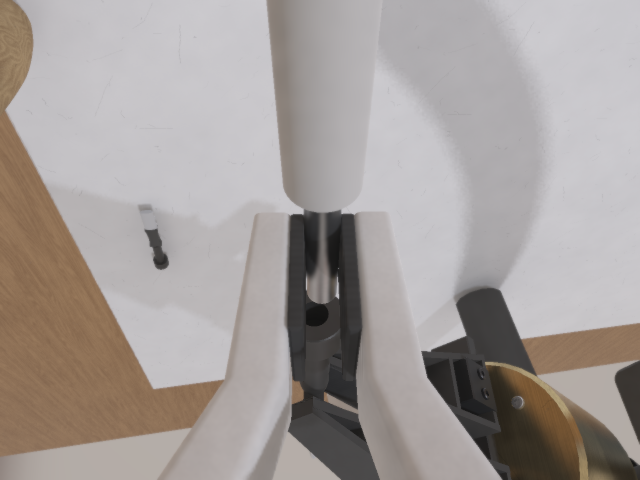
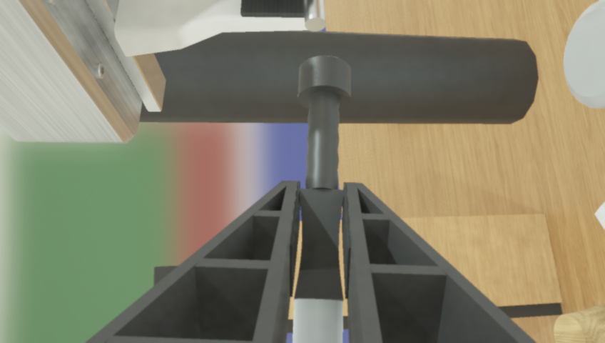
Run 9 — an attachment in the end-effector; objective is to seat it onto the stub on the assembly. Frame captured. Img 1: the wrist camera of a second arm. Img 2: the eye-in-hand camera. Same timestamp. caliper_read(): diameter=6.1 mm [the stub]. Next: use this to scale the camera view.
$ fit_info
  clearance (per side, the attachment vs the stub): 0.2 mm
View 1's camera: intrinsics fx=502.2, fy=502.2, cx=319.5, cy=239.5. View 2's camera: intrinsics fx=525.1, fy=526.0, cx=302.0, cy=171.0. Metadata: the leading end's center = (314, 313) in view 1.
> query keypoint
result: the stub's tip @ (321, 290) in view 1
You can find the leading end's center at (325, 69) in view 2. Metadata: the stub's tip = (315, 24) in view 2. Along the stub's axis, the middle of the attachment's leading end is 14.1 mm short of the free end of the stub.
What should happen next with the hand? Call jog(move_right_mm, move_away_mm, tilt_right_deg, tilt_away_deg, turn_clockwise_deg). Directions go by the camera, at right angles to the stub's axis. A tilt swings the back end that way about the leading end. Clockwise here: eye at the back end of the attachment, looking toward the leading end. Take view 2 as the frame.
jog(-1.7, -1.8, 5, 0, 0)
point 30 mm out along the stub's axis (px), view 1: (321, 348)
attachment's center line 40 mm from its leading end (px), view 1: (313, 387)
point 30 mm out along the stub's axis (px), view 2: (322, 118)
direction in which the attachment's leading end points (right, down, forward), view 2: [0.04, -0.93, 0.37]
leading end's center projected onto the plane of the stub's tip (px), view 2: (321, 27)
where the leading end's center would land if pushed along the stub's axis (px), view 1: (313, 282)
